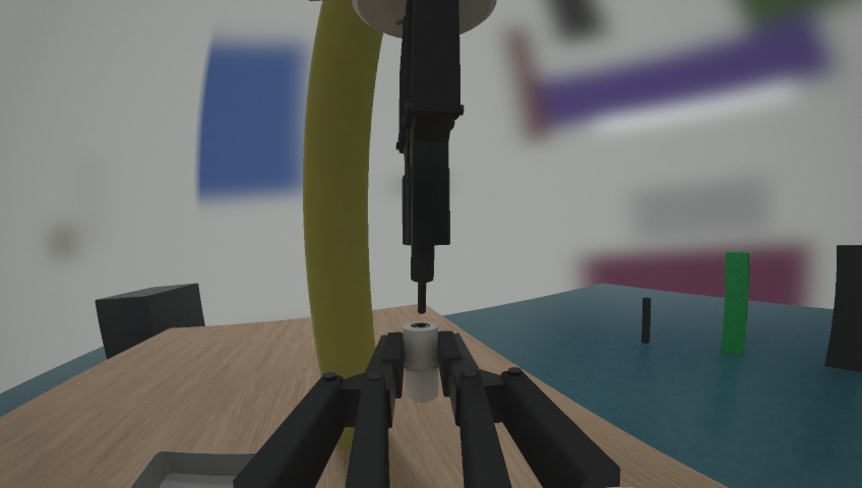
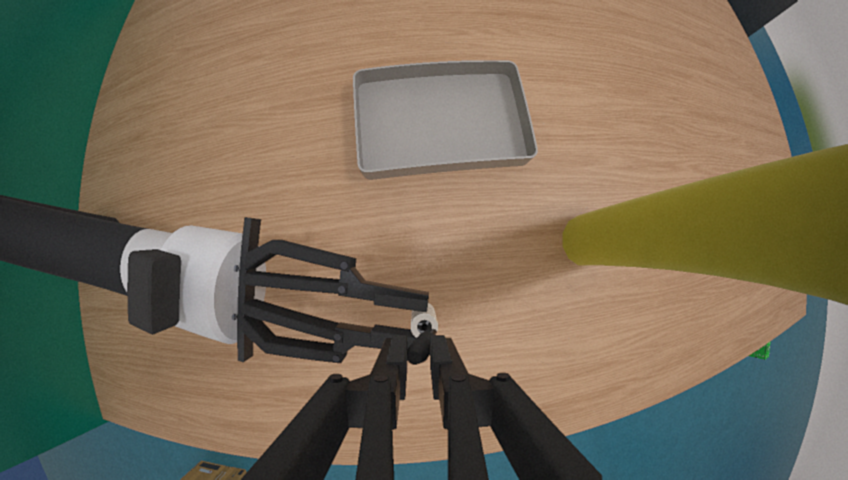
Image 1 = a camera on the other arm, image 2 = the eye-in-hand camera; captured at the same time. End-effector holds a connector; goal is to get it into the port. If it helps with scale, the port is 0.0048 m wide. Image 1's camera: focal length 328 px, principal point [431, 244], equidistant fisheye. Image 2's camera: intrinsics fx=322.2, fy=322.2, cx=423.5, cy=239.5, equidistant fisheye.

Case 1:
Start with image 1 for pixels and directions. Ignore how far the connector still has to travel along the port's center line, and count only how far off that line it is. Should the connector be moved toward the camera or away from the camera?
toward the camera
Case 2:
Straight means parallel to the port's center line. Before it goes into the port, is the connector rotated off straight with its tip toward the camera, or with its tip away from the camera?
It's rotated with its tip away from the camera.
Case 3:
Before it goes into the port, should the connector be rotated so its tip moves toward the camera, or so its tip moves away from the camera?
It should be rotated so its tip moves toward the camera.
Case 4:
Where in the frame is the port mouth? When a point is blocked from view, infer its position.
[420, 325]
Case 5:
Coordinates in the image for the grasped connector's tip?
[421, 312]
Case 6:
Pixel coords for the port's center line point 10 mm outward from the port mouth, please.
[419, 304]
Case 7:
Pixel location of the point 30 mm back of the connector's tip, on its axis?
[422, 254]
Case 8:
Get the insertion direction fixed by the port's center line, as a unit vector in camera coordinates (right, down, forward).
[0.02, 1.00, 0.01]
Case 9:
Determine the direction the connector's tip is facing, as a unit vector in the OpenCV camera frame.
[-0.03, 0.96, 0.26]
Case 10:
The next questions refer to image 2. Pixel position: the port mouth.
[424, 327]
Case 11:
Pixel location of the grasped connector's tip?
[433, 331]
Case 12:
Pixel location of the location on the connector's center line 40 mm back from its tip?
[416, 354]
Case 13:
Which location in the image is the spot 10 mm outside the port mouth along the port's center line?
[424, 331]
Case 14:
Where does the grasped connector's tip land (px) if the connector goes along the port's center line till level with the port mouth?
[433, 329]
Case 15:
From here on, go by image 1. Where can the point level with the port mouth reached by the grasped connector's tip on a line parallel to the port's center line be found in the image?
[421, 322]
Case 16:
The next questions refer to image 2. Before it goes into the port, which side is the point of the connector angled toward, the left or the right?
It's angled toward the right.
